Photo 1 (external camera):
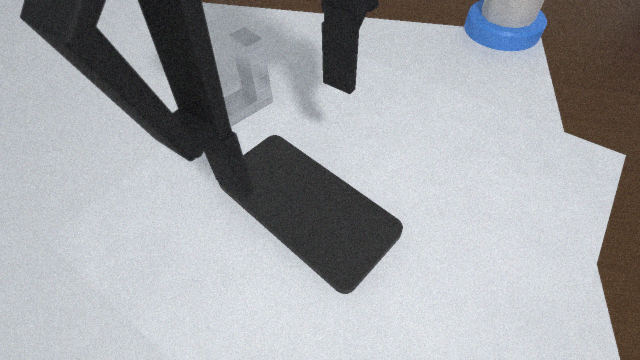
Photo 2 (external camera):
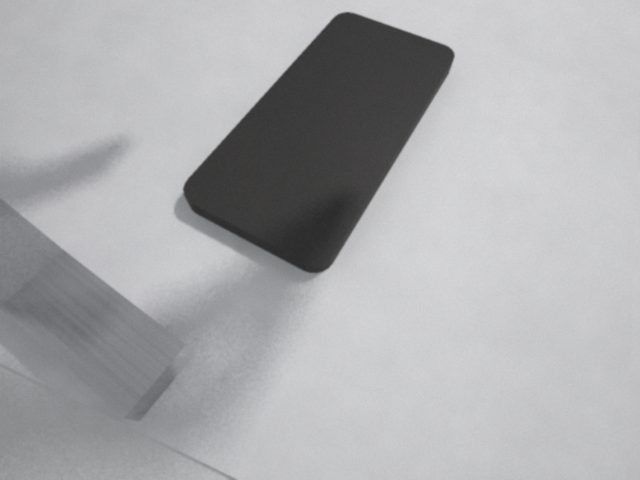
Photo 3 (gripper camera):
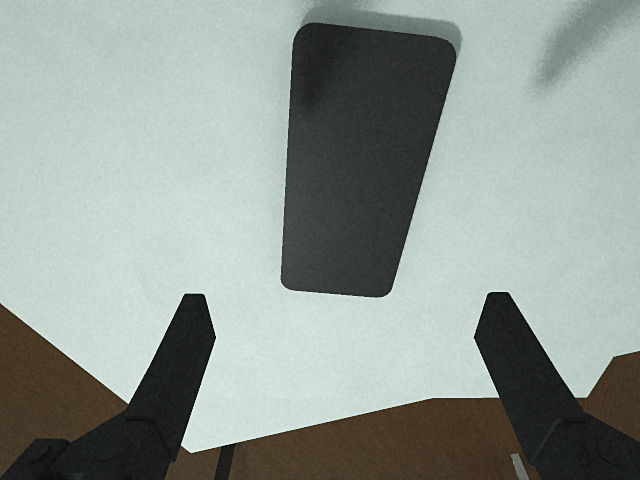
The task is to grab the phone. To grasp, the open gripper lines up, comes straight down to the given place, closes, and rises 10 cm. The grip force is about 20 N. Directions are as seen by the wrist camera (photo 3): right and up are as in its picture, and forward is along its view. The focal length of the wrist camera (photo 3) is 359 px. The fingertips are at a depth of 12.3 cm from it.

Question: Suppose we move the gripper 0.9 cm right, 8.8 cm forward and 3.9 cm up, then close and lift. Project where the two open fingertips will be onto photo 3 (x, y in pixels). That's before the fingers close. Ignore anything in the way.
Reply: (271, 218) and (427, 216)

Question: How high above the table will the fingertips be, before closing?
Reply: 0.3 cm

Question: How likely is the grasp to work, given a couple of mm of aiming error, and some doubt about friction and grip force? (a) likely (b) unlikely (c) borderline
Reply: a

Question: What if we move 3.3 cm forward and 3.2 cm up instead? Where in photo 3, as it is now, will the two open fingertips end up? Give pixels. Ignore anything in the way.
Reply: (234, 228) and (445, 226)

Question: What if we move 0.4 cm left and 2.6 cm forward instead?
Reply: (220, 303) and (442, 302)

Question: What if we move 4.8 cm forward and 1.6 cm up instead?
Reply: (241, 261) and (434, 259)

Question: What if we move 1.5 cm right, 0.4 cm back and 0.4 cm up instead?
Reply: (252, 307) and (531, 306)
